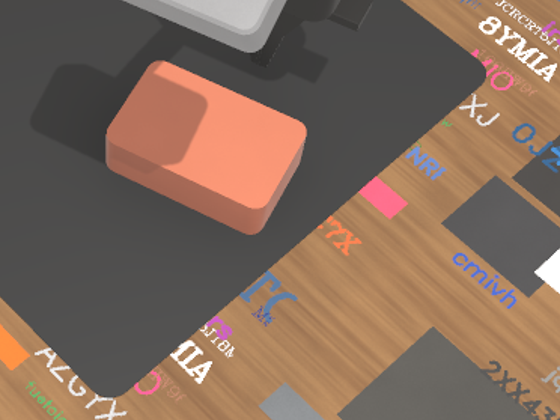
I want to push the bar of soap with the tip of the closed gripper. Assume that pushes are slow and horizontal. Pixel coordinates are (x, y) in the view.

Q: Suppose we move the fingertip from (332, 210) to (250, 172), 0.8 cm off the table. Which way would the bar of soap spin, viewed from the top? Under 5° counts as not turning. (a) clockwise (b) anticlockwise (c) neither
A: c
